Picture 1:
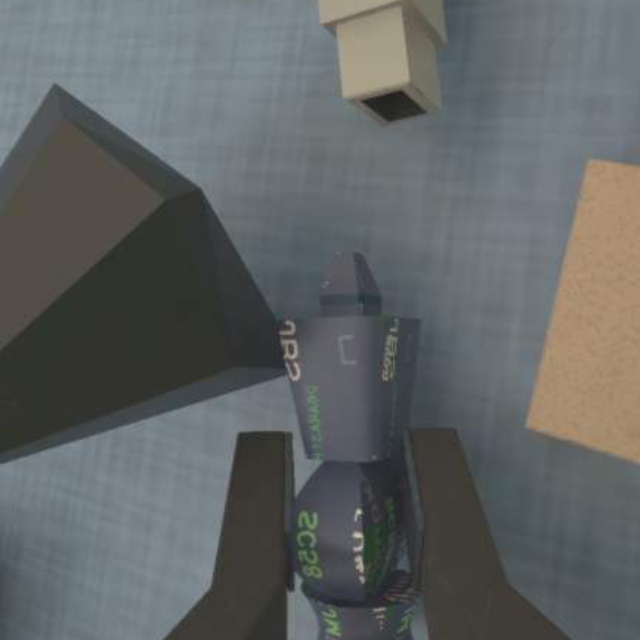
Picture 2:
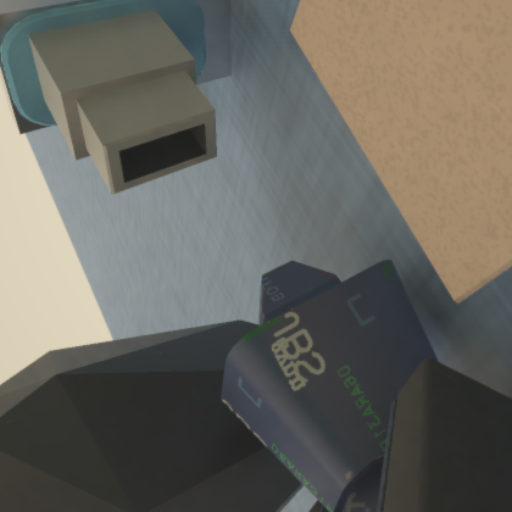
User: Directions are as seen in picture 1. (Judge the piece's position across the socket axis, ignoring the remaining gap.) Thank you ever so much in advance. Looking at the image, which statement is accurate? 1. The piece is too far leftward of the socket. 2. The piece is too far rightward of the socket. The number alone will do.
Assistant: 1
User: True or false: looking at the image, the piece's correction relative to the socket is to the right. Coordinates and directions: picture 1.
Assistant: True
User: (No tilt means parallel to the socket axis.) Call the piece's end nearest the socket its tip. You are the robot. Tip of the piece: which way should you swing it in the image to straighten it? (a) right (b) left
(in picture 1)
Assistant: b
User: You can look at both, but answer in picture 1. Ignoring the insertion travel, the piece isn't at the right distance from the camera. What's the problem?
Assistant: It's too far from the camera.
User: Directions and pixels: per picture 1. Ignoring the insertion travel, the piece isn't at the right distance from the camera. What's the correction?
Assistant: Bring it closer to the camera.
